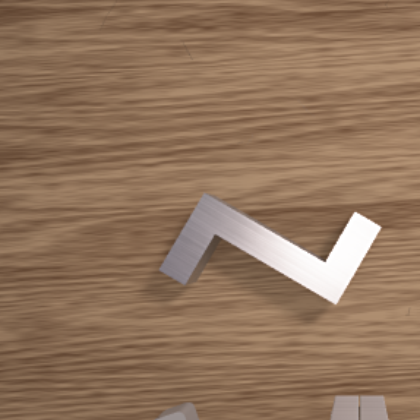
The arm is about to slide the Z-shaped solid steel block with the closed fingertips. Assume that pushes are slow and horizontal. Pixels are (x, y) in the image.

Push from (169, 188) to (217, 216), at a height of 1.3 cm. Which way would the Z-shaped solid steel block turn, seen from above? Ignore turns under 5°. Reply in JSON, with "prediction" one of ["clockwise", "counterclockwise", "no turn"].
{"prediction": "no turn"}

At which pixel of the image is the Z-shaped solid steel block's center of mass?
(273, 248)
